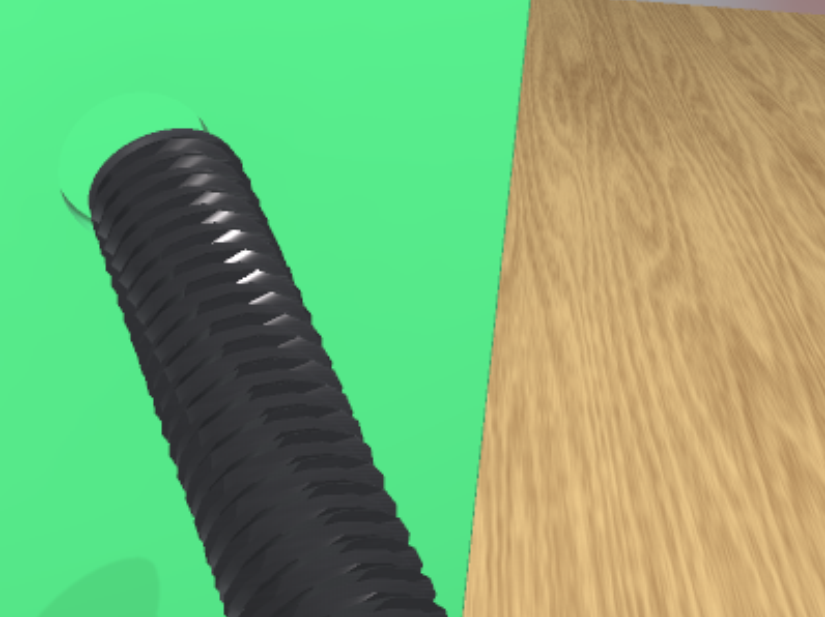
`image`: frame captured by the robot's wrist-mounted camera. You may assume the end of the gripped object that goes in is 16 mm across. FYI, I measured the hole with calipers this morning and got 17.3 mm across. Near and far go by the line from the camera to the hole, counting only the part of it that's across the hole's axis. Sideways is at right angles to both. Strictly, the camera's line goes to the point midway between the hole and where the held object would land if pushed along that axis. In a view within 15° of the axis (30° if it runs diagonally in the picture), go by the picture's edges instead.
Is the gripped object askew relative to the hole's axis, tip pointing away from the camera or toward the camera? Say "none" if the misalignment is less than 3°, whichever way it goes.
toward

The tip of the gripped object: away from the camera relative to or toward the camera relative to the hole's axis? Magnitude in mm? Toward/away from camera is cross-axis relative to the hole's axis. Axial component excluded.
toward, 2.3 mm

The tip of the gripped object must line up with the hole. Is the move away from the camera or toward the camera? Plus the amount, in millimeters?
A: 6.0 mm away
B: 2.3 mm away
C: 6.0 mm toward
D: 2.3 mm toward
B

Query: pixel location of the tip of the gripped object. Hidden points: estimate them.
[163, 185]

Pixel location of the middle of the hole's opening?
[138, 169]

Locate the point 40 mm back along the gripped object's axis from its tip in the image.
[295, 517]

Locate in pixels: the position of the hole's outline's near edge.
[101, 102]

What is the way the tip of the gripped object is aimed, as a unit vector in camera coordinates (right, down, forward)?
[-0.32, -0.68, 0.66]

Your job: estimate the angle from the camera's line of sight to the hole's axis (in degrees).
20°

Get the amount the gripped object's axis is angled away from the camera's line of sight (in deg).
45°

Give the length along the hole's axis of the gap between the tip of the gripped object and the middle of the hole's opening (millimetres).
13.6 mm

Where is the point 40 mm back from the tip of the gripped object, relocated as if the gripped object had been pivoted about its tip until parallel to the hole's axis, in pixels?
[262, 356]
